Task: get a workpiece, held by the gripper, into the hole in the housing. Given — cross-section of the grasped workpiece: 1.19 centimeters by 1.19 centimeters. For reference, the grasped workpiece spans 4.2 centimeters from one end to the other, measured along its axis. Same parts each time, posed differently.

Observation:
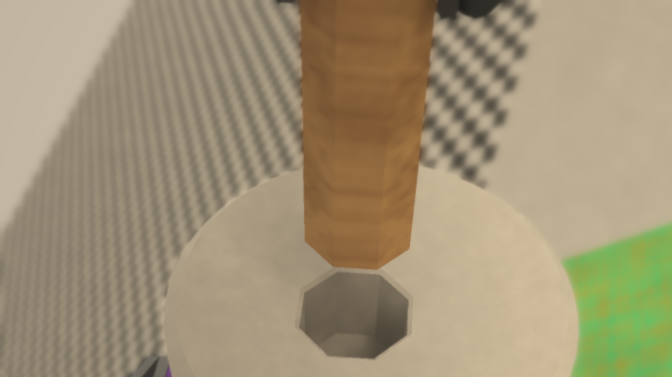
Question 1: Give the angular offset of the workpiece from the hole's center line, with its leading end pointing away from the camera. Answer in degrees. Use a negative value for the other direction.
0

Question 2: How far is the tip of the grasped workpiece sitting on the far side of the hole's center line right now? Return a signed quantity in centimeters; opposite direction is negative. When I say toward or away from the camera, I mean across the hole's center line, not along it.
0.0
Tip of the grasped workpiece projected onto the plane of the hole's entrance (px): [355, 311]

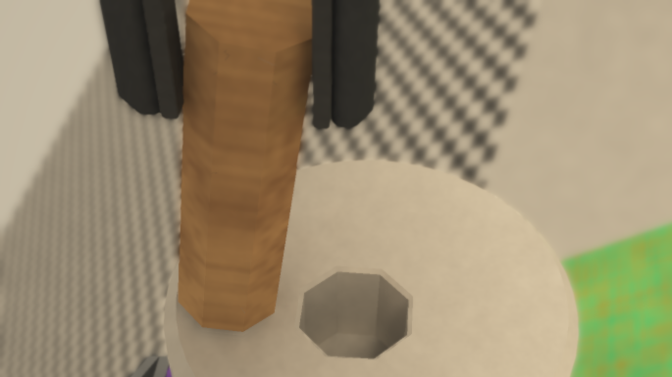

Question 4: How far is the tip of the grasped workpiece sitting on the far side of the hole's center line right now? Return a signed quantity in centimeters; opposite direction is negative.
+0.3
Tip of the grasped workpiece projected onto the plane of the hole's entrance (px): [229, 296]

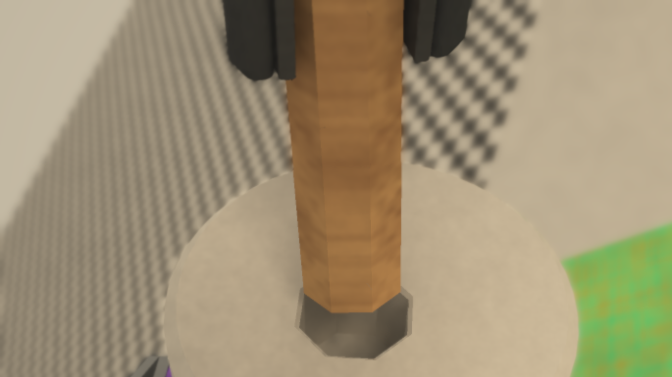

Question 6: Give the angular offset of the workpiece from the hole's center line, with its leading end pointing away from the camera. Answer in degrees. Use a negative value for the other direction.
-7

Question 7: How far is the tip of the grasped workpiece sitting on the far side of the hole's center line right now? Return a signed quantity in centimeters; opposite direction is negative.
+0.1
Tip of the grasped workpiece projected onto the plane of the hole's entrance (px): [351, 301]

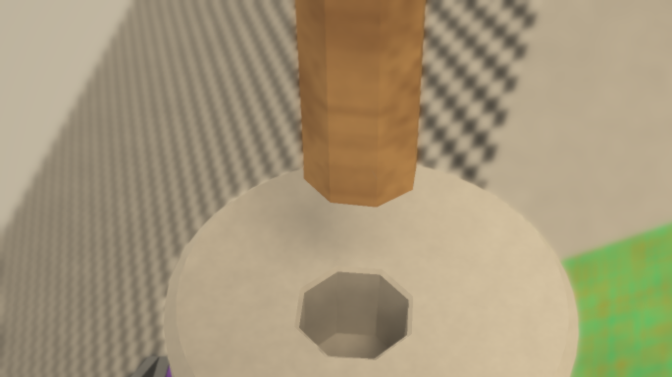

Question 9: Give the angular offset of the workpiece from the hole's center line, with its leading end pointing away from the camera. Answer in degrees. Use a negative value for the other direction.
-5

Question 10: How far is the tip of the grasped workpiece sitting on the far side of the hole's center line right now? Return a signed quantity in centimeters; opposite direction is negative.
+0.2
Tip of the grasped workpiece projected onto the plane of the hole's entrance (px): [355, 299]

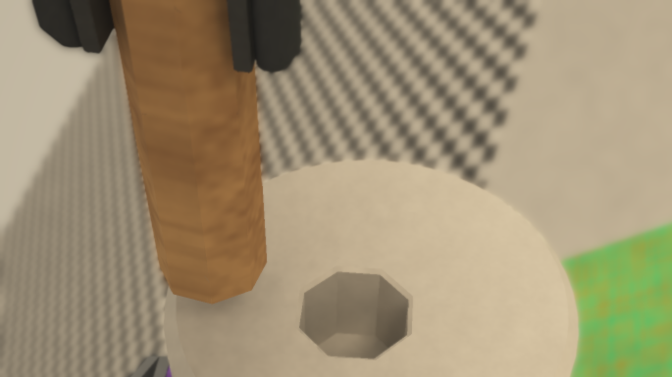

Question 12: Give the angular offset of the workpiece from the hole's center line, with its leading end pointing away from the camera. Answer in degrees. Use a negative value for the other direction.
-3

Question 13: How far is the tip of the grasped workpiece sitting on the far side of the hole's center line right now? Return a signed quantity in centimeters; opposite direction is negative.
+0.4
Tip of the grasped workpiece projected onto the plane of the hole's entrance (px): [218, 297]

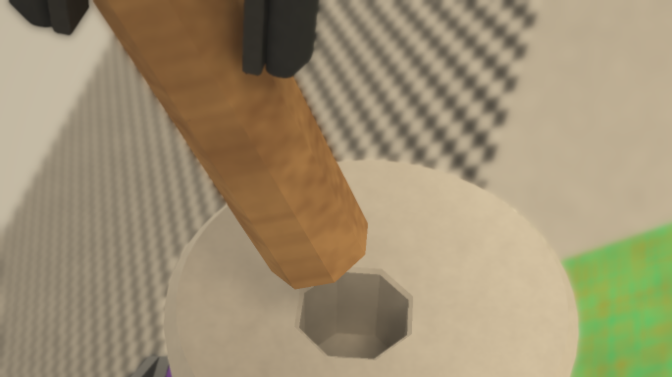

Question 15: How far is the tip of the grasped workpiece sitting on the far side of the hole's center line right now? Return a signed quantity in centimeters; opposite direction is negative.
+0.1
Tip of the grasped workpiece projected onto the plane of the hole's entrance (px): [320, 302]

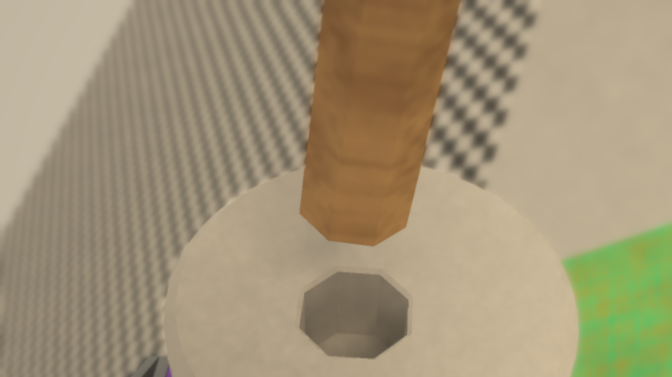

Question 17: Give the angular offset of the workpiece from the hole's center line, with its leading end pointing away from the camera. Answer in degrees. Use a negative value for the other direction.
0

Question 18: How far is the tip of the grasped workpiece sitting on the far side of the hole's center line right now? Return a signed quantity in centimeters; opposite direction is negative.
0.0
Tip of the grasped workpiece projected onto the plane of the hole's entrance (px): [350, 308]

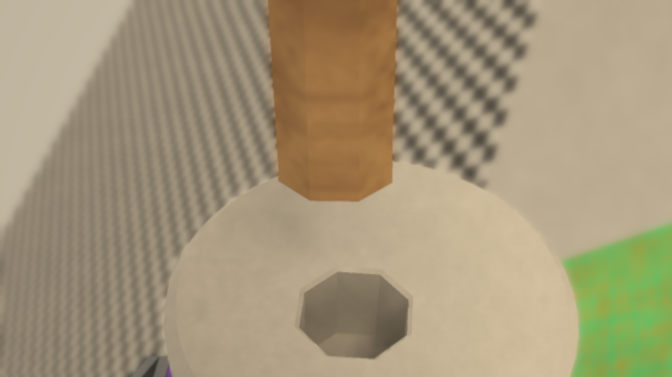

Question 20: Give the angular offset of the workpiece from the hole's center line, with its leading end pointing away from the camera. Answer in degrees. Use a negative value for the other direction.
-10
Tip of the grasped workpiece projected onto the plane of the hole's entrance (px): [334, 310]
